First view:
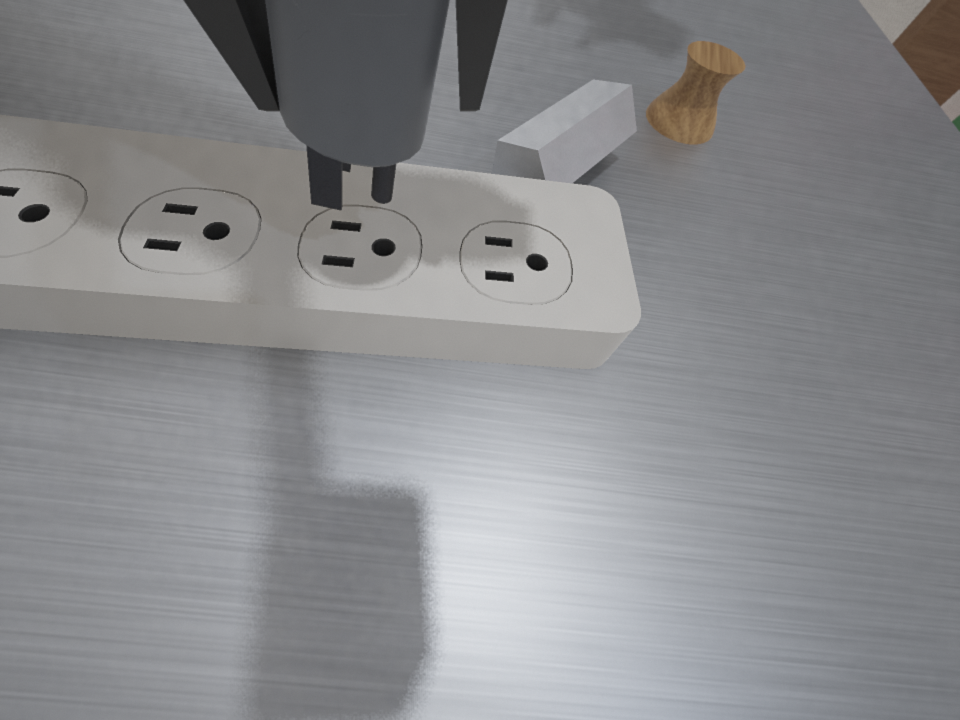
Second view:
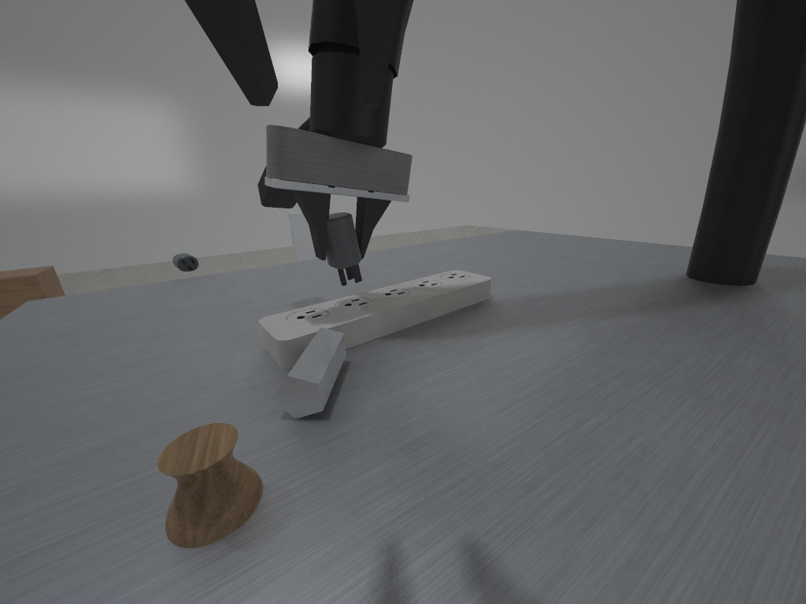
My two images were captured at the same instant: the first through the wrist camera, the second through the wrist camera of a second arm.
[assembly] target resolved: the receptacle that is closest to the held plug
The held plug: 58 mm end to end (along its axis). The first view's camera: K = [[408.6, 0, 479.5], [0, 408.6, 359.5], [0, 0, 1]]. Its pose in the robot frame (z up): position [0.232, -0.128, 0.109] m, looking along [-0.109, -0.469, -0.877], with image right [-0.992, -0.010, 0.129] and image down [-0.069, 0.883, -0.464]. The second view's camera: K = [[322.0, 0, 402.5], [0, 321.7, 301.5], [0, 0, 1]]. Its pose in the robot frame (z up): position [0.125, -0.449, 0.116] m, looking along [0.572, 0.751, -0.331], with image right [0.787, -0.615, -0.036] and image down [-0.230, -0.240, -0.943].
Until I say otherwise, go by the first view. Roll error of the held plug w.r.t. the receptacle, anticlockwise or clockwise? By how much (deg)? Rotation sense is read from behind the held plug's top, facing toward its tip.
0.6 degrees anticlockwise
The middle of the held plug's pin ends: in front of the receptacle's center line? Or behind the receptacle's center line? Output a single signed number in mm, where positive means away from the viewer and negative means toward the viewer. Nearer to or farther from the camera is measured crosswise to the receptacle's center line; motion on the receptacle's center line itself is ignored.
-1.8
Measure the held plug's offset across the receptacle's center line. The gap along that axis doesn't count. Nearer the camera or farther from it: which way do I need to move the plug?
Farther from it.
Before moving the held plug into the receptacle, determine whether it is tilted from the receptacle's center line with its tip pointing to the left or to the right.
Left
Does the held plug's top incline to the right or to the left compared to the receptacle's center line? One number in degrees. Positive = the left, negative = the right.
-8.9
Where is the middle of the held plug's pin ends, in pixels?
(355, 192)
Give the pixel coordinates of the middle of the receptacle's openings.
(361, 245)
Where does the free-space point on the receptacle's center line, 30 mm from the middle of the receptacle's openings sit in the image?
(343, 142)
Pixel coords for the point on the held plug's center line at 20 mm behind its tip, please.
(358, 107)
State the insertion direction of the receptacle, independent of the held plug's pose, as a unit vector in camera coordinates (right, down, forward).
[-0.13, 0.46, 0.88]
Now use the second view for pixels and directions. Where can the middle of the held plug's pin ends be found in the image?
(350, 282)
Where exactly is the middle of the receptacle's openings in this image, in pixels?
(354, 303)
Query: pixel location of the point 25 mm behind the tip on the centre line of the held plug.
(343, 255)
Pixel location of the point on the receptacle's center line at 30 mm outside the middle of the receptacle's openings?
(351, 270)
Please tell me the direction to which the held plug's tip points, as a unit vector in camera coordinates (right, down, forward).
[0.15, 0.89, 0.42]
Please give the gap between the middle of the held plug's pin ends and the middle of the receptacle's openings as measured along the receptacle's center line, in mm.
19.0
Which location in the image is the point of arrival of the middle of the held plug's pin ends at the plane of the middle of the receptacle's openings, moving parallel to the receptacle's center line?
(352, 303)
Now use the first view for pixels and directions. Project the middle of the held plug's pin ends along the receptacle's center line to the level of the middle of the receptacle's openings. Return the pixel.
(365, 249)
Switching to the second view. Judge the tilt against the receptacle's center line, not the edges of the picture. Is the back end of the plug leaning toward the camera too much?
Yes
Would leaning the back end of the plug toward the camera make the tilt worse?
Yes
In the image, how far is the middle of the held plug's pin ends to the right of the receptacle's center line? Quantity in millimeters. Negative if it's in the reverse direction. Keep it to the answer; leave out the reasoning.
-1.8
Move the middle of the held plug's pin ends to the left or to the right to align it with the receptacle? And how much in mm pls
1.8 mm right
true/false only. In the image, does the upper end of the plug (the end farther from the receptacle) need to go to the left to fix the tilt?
false
